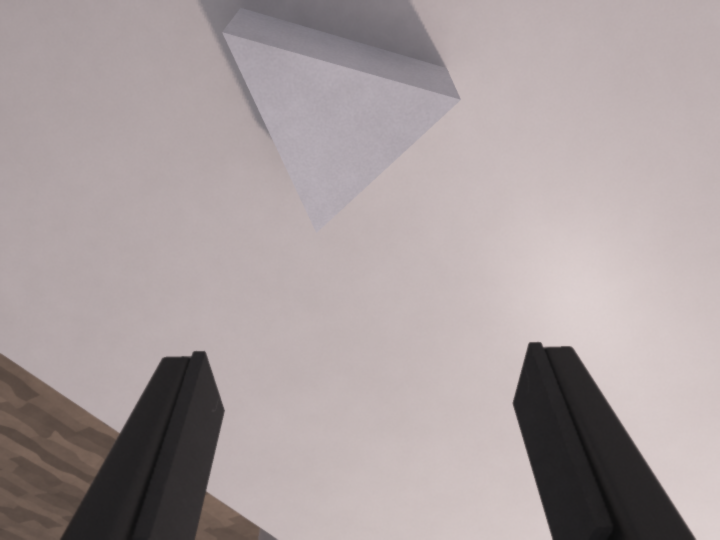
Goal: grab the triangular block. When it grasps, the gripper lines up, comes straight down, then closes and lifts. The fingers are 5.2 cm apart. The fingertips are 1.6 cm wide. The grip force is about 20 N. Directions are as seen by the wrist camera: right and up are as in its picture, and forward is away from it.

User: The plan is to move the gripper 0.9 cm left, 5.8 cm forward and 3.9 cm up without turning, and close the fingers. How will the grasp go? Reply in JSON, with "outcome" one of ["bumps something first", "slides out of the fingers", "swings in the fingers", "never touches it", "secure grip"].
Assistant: {"outcome": "never touches it"}
